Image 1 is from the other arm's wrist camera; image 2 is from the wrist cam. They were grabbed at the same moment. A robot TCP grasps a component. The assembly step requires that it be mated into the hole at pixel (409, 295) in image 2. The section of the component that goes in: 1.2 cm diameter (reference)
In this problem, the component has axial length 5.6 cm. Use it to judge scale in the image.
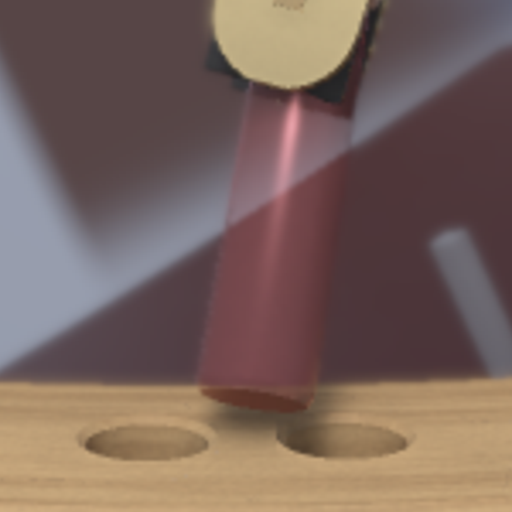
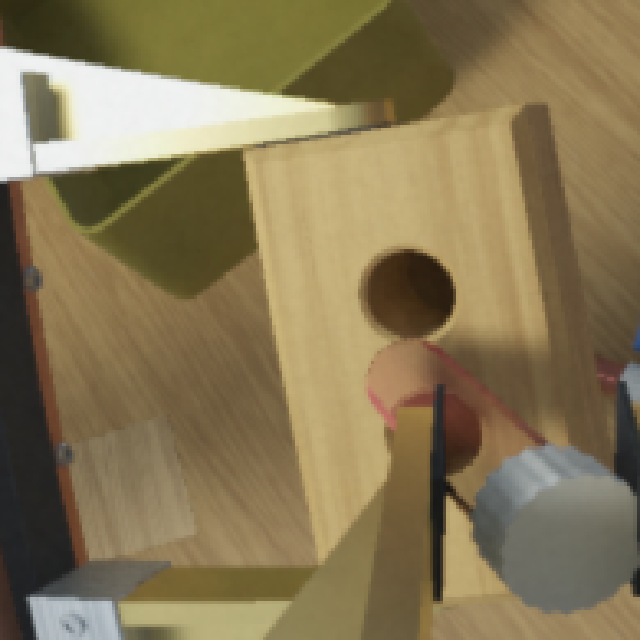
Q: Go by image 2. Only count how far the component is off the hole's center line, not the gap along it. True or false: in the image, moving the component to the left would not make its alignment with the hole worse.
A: True

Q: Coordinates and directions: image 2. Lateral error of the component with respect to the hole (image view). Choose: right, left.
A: Right

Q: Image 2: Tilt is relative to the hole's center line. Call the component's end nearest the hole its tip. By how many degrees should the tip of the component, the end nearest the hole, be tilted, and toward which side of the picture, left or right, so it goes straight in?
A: 29° to the right

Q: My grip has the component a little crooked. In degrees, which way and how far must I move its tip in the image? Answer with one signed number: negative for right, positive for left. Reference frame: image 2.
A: -29°

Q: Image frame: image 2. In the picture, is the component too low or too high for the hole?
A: It's too low in the picture.

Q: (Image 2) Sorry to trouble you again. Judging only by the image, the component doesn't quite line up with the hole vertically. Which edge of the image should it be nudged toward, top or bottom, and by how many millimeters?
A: Top, 10.8 mm

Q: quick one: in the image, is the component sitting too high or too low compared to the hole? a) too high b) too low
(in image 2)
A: b

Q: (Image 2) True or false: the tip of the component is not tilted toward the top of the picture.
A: False
